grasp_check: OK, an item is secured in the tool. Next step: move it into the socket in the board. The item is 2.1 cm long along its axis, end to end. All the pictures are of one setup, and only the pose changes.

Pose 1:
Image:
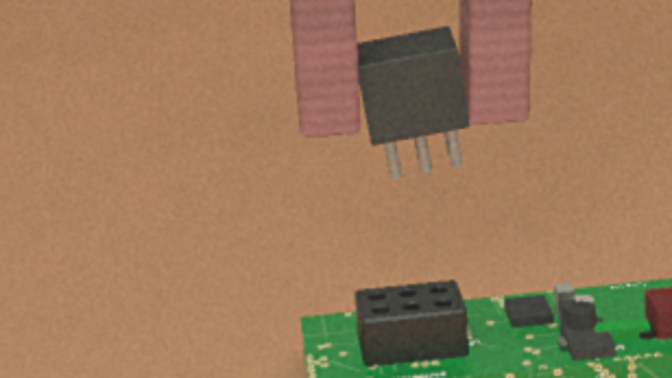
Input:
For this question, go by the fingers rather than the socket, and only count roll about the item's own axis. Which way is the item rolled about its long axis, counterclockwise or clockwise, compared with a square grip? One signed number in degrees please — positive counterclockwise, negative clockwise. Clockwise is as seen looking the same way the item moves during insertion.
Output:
0
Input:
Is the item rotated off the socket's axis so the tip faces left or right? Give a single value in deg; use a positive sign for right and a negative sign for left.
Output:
6
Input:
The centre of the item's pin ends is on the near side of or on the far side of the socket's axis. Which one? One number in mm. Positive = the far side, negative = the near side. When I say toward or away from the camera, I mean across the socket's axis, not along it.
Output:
12.9
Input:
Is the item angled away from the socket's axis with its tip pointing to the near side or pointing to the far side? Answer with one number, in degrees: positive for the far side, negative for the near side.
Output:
3
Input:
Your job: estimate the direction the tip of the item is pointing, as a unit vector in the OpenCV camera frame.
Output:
[0.16, 0.89, 0.42]

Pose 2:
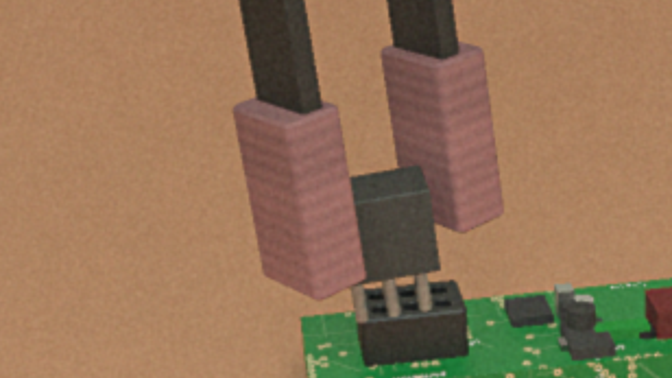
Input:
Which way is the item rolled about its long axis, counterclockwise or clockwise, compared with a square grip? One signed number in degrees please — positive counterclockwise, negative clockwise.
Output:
-32
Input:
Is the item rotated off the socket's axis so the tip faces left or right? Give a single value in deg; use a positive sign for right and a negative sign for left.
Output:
5
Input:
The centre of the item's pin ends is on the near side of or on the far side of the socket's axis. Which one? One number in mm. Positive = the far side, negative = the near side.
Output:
-4.7
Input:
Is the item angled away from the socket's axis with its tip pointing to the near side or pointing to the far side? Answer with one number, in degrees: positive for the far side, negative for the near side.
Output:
1
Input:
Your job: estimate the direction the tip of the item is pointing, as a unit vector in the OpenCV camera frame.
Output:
[0.14, 0.91, 0.39]
